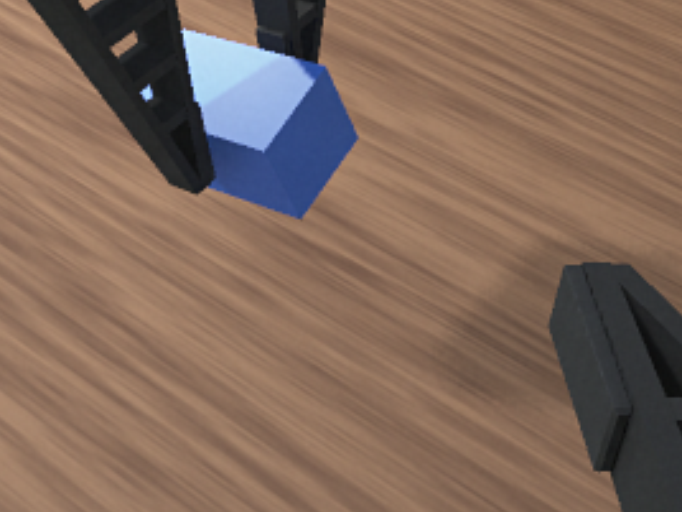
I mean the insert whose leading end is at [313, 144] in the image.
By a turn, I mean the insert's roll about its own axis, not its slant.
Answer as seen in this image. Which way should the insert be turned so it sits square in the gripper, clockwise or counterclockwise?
clockwise
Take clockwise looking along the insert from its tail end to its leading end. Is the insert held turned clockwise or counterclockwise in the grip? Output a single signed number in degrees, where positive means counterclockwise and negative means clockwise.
-17
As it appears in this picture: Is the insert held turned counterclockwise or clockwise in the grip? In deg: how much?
counterclockwise, 17°
